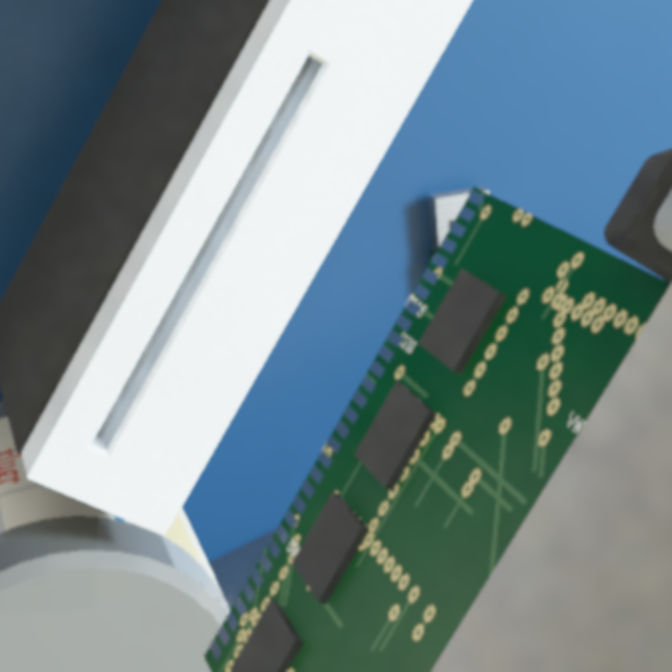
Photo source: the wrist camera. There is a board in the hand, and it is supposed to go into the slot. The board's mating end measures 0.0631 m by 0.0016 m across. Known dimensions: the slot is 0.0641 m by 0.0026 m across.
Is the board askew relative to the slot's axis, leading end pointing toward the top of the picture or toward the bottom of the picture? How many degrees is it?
0 deg

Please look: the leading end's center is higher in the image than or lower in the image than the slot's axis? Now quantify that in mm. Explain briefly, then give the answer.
Leading end at (340, 429), slot at (205, 259)
Gap along the axis ≈ 52.4 mm
Pushed straight in, it lands at (242, 308)
Its miss has a component of 52.3 px toward the bottom of the picture
Scale that way ≈ 6.76 px/mm
Offset = 52.3 / 6.76 = 7.7 mm
=> Lower, 7.7 mm

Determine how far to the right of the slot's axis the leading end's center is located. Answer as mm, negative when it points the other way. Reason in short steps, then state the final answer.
Leading end at (340, 429), slot at (205, 259)
Gap along the axis ≈ 52.4 mm
Pushed straight in, it lands at (242, 308)
Its miss has a component of 33.3 px to the right
Scale that way ≈ 6.89 px/mm
Offset = 33.3 / 6.89 = 4.8 mm
=> 4.8

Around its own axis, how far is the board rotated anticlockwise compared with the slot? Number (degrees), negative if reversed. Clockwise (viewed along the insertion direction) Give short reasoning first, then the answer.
Across its leading end, its midline runs from (213, 649) to (473, 197)
Matched to the slot, that would run from (213, 649) to (473, 197)
So it's rolled about 0°
=> 0

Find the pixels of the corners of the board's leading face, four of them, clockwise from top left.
(468, 194), (479, 201), (219, 652), (207, 647)

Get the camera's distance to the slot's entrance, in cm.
21.6 cm

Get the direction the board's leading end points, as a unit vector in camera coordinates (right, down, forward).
[-0.39, -0.37, 0.85]

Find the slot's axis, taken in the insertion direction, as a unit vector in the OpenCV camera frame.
[-0.35, -0.38, 0.85]

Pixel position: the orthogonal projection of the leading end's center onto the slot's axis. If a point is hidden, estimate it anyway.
(296, 370)

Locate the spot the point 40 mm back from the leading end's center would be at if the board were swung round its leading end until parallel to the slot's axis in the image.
(458, 576)
